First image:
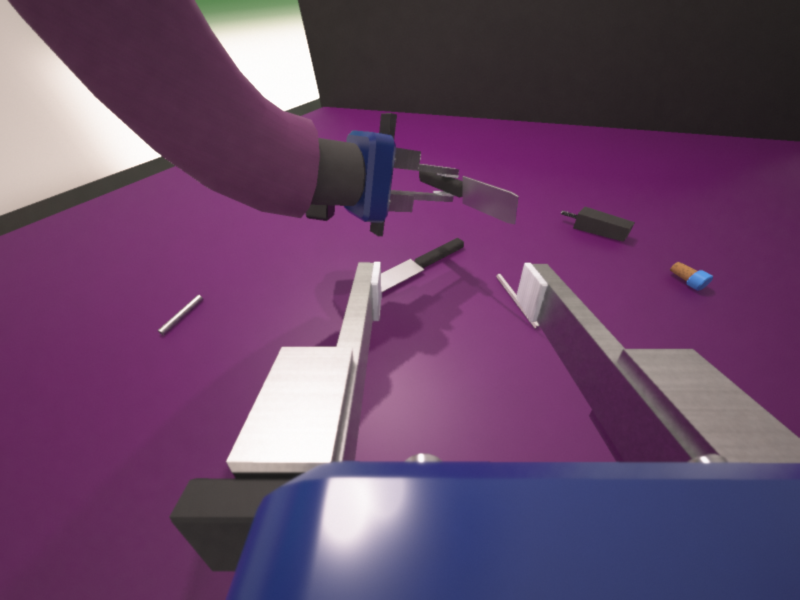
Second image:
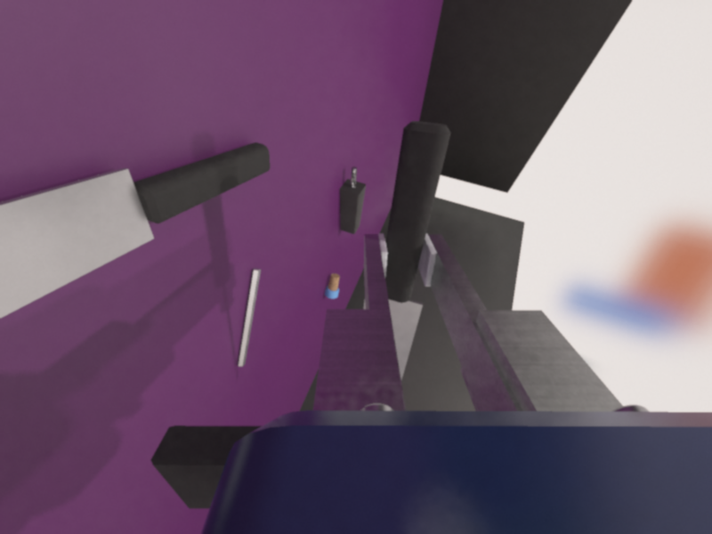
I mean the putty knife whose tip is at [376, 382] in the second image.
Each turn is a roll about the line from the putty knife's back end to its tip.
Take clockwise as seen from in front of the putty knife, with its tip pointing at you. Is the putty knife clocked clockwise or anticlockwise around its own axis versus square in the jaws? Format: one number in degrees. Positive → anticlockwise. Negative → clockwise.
20

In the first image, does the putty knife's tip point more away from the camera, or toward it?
Toward

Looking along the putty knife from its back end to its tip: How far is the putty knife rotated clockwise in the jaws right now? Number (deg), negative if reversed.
20

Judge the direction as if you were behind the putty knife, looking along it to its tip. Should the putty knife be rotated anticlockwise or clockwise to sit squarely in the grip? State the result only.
Anticlockwise

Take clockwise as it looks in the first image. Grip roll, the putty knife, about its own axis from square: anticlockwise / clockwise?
Anticlockwise
